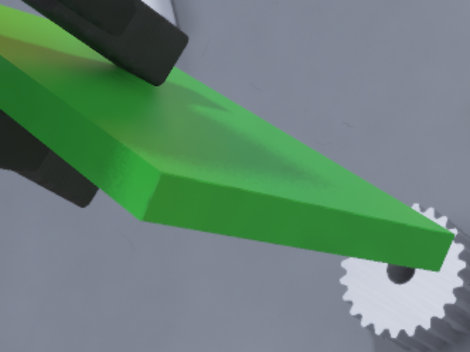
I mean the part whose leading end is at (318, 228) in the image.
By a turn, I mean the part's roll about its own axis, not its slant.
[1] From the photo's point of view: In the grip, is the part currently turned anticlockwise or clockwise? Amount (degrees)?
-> anticlockwise, 15°
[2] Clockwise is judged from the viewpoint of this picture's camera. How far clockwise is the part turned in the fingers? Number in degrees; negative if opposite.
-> -15
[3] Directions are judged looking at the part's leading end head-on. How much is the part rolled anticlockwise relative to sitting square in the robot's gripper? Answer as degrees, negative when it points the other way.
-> 15
